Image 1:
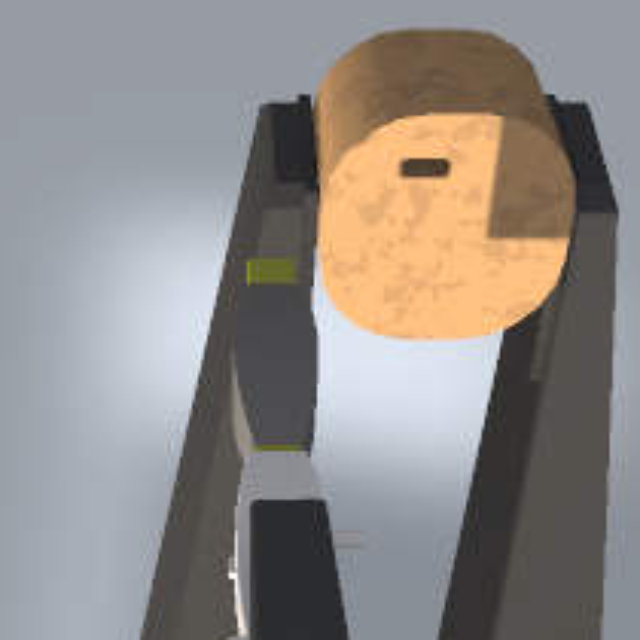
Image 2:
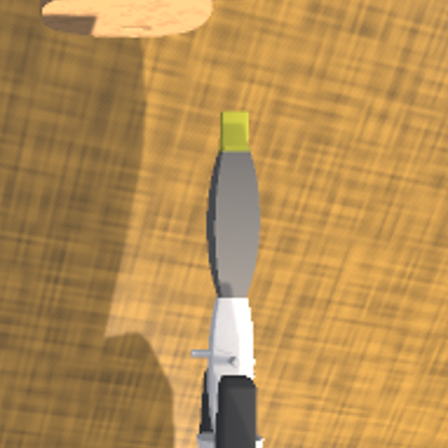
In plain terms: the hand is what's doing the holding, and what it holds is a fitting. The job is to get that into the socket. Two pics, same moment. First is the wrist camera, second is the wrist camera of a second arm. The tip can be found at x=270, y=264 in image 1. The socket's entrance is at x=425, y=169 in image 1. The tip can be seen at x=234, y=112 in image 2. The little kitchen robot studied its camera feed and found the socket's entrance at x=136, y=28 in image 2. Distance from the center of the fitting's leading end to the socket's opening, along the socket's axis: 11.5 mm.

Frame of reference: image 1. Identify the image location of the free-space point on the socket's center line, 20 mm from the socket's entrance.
x=454, y=297
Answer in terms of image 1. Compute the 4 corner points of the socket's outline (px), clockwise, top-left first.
x=401, y=160, x=451, y=160, x=449, y=177, x=399, y=177
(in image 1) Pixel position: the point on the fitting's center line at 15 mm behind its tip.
x=274, y=372
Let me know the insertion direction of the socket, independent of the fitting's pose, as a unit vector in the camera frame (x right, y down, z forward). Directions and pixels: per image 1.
[-0.02, -0.68, 0.73]
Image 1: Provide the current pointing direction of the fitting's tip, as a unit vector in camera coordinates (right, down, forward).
[0.01, -0.68, 0.73]
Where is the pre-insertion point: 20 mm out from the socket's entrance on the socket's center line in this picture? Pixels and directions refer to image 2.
x=132, y=172
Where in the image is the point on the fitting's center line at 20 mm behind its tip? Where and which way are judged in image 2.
x=232, y=256
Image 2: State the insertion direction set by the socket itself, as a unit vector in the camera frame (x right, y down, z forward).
[0.02, -1.00, -0.09]
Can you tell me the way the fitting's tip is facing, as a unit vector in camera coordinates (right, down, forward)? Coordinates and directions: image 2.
[0.00, -1.00, -0.09]
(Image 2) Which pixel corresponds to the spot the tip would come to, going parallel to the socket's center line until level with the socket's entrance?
x=237, y=27
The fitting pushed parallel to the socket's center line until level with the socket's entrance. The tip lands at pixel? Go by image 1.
x=265, y=192
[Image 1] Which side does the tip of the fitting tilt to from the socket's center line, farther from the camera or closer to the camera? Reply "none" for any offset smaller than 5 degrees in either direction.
none
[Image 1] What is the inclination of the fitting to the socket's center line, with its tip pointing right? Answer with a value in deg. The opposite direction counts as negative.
1.2
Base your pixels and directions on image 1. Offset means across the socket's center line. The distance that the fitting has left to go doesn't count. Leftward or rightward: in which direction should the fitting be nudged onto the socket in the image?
Rightward
